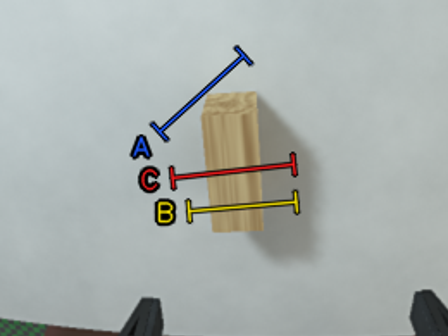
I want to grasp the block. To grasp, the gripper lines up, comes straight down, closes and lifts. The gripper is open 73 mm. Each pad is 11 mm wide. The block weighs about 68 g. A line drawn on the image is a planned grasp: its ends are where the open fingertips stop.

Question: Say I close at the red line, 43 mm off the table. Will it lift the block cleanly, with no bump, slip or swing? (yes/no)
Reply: yes
